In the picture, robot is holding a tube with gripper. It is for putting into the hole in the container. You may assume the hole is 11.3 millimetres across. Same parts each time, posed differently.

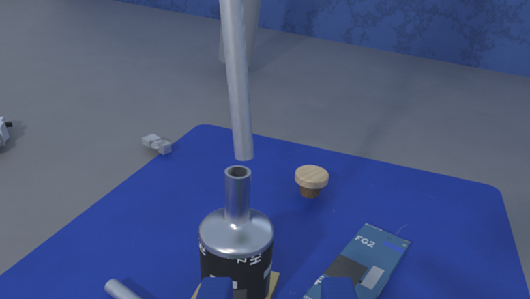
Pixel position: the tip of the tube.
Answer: (244, 156)

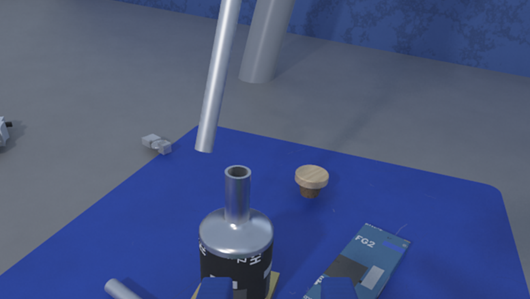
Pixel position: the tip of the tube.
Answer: (203, 150)
